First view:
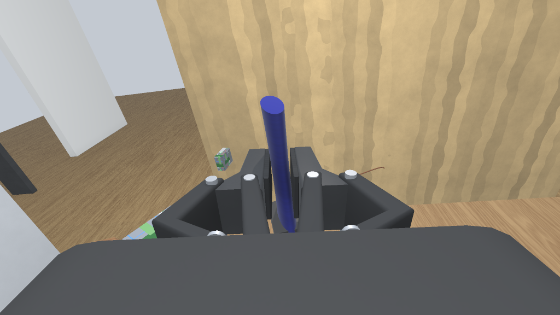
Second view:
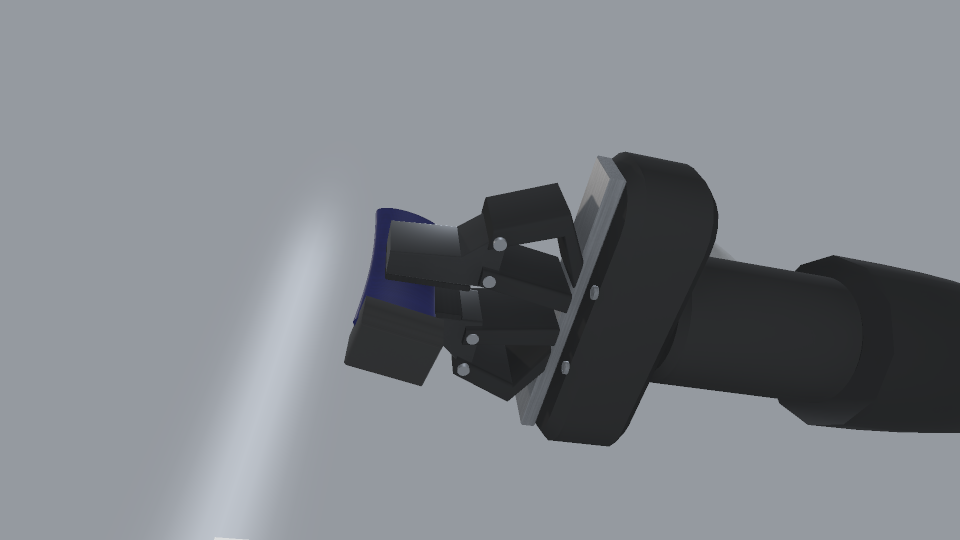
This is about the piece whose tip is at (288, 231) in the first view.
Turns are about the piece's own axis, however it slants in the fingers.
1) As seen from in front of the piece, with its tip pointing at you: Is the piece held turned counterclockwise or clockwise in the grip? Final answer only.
clockwise

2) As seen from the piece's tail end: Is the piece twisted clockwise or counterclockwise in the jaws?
counterclockwise

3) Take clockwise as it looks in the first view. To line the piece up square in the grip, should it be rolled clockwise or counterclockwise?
clockwise

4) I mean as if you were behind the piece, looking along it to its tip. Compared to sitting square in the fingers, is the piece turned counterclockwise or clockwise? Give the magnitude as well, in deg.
counterclockwise, 10°
